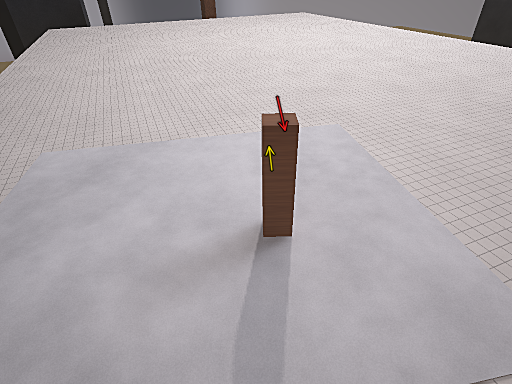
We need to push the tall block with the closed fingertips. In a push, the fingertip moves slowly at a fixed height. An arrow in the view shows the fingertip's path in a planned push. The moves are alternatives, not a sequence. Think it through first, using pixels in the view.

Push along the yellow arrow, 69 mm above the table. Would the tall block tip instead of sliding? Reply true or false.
Center of mass: [277, 180]
Path: [271, 170] to [269, 146]
The push is 69 mm up, and the edge of the base is 11 mm past the center of mass.
Tipping takes table friction over about 0.2, and most tables have more.
Answer: true

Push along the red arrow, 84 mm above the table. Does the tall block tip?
Center of mass: [277, 180]
Path: [277, 96] to [284, 130]
The push is 84 mm up, and the edge of the base is 10 mm past the center of mass.
Tipping takes table friction over about 0.1, and most tables have more.
Answer: Yes
